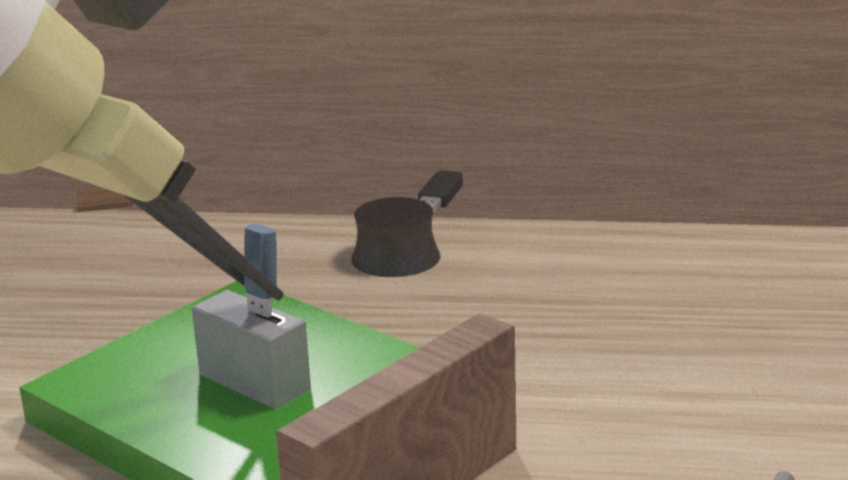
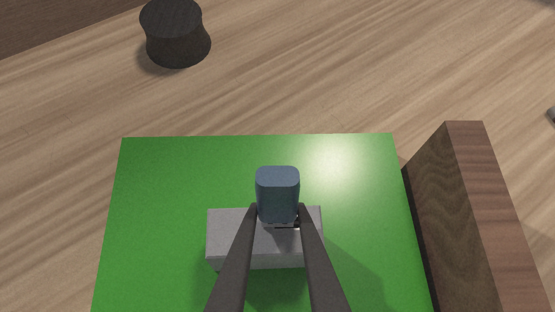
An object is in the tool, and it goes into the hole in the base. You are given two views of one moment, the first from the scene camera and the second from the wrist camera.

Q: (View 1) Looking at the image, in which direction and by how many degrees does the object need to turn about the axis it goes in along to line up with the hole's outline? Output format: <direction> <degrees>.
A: counterclockwise 3
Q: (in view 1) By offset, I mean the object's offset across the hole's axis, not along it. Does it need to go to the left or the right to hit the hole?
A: right
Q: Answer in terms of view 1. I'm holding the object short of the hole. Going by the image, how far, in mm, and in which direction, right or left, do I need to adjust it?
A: 3.9 mm, right
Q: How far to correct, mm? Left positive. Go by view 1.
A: -3.9 mm
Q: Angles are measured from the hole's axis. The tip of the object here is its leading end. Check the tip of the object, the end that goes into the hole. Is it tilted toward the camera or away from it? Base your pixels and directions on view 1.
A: Toward the camera
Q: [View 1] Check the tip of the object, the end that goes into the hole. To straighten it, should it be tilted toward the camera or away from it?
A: Away from it
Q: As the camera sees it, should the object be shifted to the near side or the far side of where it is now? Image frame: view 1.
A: the near side
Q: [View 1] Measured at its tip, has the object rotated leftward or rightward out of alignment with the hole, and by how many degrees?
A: Leftward, 5°
